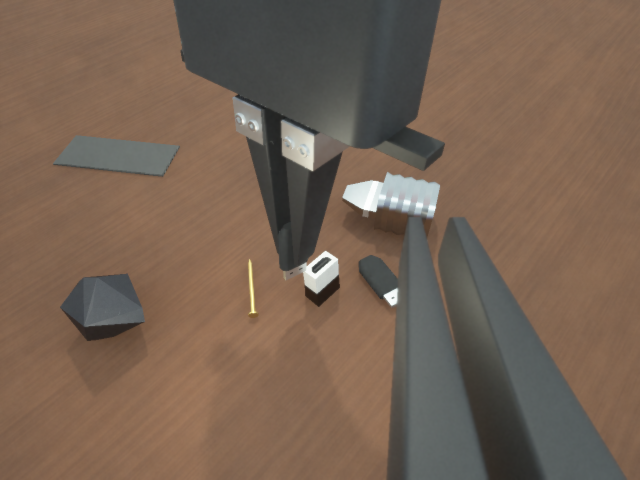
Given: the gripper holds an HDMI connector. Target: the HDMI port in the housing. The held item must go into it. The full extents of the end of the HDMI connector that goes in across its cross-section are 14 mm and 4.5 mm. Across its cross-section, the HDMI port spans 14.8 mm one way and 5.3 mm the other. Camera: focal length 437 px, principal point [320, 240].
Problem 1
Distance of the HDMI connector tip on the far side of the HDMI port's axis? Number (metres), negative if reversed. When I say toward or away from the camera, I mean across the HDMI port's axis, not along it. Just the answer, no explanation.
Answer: -0.005
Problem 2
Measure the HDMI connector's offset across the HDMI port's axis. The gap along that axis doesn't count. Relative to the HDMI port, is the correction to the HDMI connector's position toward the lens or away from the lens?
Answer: Away from the lens
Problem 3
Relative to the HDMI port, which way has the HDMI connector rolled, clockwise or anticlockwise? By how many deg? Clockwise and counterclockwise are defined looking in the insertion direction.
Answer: clockwise, 12°
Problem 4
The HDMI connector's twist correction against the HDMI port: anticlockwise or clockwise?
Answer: The twist correction is anticlockwise.
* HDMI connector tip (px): [294, 273]
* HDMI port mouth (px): [320, 264]
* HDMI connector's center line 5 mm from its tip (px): [294, 267]
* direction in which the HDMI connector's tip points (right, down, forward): [-0.03, 0.71, 0.70]
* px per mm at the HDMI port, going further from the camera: 1.3
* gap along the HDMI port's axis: 0.002 m
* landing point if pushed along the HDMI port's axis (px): [294, 275]
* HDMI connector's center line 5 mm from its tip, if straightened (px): [293, 268]
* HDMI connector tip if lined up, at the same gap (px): [320, 262]
